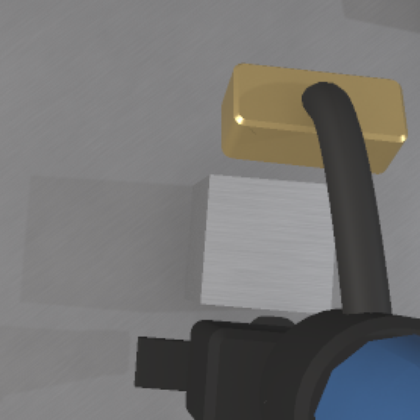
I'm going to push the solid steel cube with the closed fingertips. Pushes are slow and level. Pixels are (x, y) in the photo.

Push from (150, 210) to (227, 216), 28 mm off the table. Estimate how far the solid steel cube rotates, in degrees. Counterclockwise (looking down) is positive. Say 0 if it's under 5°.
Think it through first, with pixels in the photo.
In the photo, it goes mostly right.
The center of mass is at (256, 245).
The push's line passes above the center of mass.
Pushing right, above the center of mass, turns it clockwise.
Answer: -8
